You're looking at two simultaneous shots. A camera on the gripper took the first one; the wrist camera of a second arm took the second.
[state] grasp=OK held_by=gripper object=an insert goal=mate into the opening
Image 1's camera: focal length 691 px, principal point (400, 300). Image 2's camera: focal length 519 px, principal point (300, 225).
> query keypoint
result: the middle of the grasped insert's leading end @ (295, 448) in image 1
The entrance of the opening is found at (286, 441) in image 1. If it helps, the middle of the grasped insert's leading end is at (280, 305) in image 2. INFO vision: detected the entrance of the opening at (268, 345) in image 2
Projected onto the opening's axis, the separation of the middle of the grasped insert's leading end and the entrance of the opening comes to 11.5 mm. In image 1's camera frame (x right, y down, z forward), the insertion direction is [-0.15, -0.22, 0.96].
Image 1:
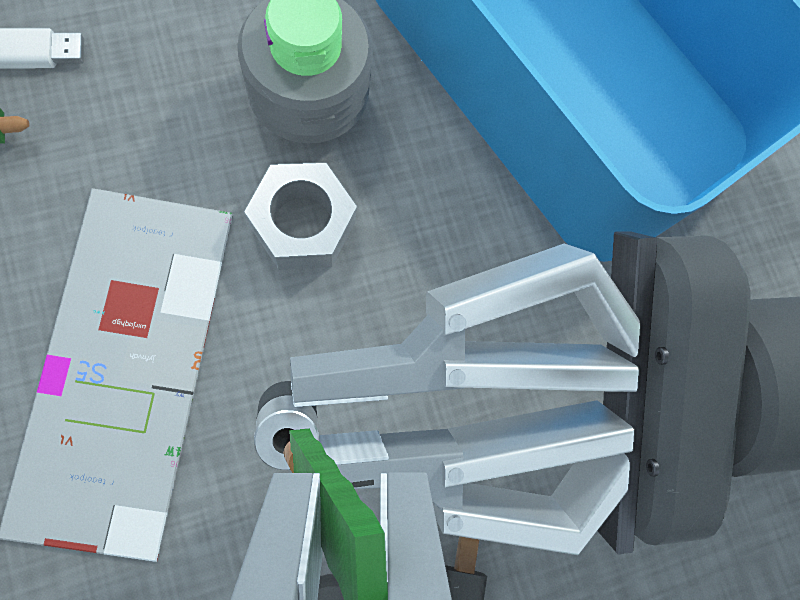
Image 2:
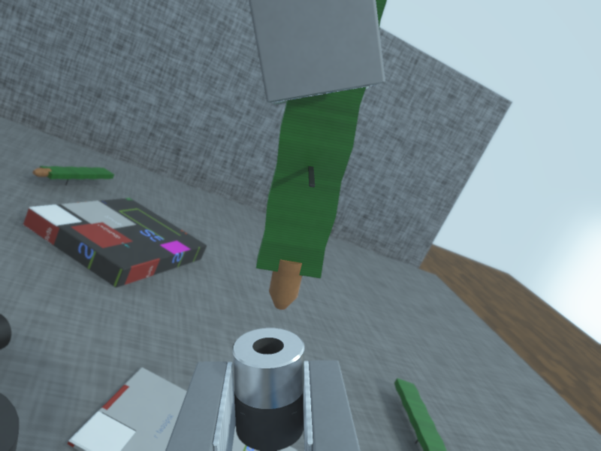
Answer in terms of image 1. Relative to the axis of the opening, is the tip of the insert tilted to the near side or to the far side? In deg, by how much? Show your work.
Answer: Tip at (295, 448)
50 mm back along its center line: (334, 516)
If it were straight, that would be at (296, 571)
The difference has a component of 48.8 px to the near side
At about 5.15 px/mm, that's 48.8 / 5.15 = 9.5 mm
Its tail end leans asin(9.5 / 50) = 11° that way, so its tip points to the far side
Answer: far side, 11°

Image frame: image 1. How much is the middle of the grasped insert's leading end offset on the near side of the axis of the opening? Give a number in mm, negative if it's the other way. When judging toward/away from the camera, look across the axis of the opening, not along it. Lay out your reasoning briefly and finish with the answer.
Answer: Image 1: tip at (295, 448), opening at (286, 441)
Image 2: tip at (280, 305), opening at (268, 345)
Let g be the gap along the axis, d the offset away from image 1's camera, and s the offset to the right in image 1
s ≈ 2.1 mm
In image 1 it looks 1.8 mm out along the axis: 0.41 g + 0.91 d - 0.01 s = 1.8
In image 2 it looks 8.5 mm out along the axis: 0.85 g + 0.05 d - 0.53 s = 8.5
Solving: g = 11.5 mm, d = -3.2 mm
Answer: 3.2

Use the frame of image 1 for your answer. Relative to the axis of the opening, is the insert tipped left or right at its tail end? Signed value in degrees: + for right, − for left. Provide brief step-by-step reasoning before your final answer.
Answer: Tip at (295, 448)
50 mm back along its center line: (334, 516)
If it were straight, that would be at (296, 571)
The difference has a component of 38.4 px right
At about 5.78 px/mm, that's 38.4 / 5.78 = 6.6 mm
Its tail end leans asin(6.6 / 50) = 8° that way, so its tip points left
Answer: 8

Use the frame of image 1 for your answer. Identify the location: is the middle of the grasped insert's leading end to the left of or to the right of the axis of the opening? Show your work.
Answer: Tip at (295, 448), opening at (286, 441)
Gap along the axis ≈ 11.5 mm
Pushed straight in, it lands at (295, 429)
Its miss has a component of 8.2 px right
Scale that way ≈ 3.89 px/mm
Offset = 8.2 / 3.89 = 2.1 mm
Answer: right
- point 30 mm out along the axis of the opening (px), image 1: (285, 498)
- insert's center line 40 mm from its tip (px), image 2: (316, 134)
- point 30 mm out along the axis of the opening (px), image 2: (265, 223)
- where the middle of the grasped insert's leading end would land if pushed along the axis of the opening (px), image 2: (281, 350)
